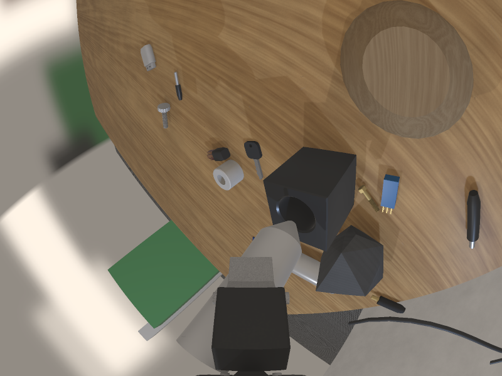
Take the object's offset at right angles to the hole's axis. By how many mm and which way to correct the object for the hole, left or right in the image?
1.9 mm left
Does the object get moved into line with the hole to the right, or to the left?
left
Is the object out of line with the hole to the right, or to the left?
right
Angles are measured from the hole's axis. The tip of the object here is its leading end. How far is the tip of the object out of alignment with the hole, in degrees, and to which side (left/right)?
8 degrees, left
